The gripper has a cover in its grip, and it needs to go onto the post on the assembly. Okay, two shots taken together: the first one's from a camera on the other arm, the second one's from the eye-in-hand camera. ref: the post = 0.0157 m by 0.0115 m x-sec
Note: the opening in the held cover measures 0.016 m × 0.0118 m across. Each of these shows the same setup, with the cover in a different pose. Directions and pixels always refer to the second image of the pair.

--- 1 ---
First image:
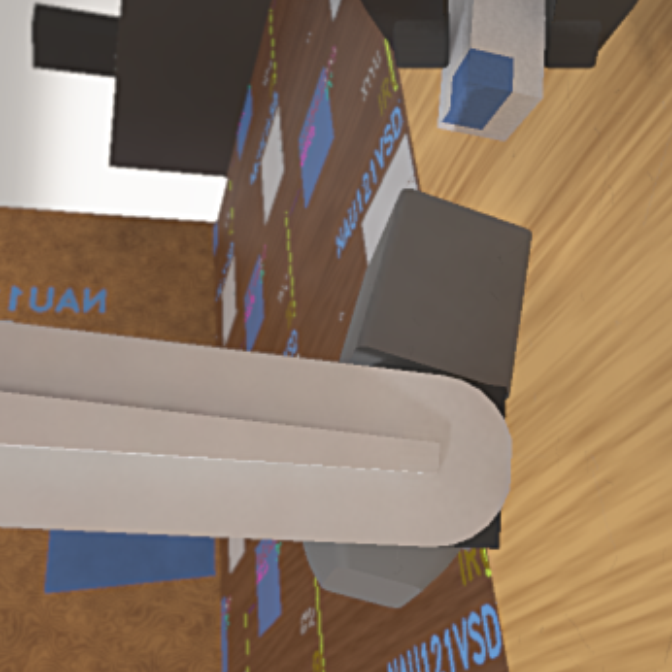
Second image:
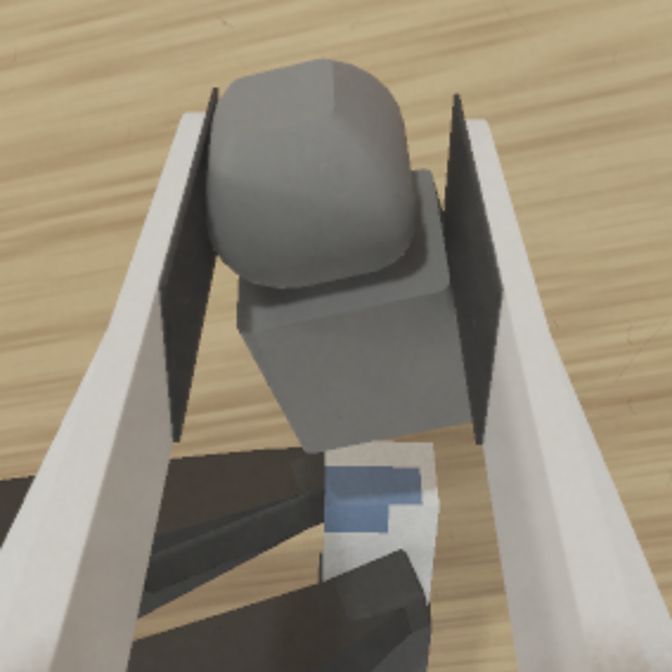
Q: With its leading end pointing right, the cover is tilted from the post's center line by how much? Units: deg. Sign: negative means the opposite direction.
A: 15.3
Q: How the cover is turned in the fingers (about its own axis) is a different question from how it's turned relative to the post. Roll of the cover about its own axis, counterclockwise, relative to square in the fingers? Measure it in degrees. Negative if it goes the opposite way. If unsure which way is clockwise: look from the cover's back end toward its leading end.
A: 3.0
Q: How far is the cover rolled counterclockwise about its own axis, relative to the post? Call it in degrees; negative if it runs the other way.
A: 1.3
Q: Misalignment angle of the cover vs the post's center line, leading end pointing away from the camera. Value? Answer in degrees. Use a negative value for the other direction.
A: 13.1
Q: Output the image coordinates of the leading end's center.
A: (389, 373)

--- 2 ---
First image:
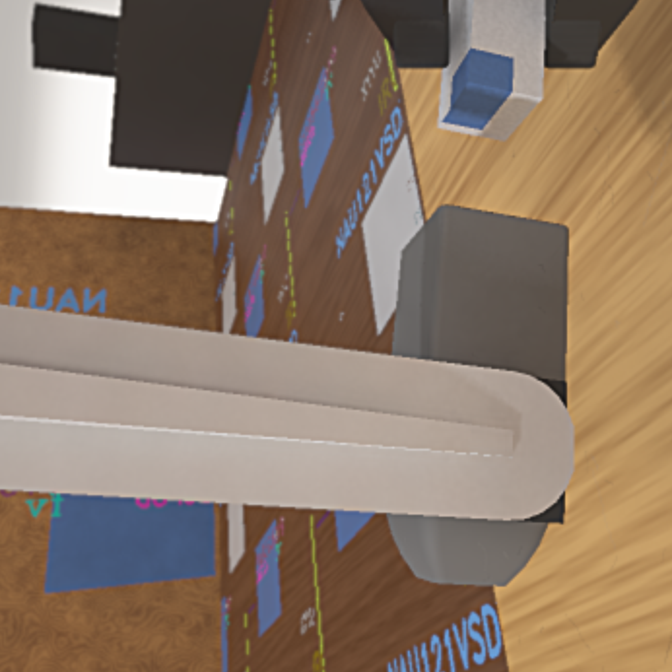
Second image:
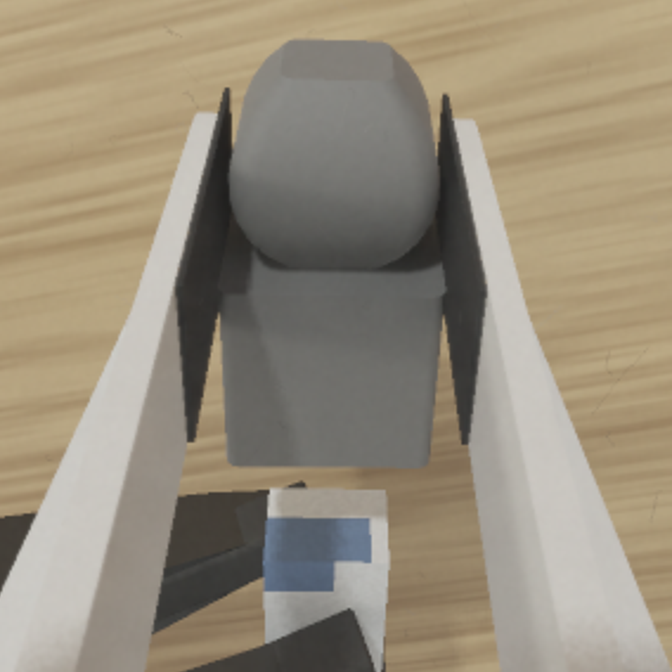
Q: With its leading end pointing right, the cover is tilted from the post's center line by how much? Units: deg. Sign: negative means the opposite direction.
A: 0.0
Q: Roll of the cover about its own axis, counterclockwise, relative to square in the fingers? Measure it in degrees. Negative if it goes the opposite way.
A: 0.0
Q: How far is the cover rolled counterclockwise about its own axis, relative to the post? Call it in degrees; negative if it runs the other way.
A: 0.0
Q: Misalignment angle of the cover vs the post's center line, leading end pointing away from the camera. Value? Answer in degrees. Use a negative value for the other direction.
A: 0.0
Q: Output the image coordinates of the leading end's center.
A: (329, 408)
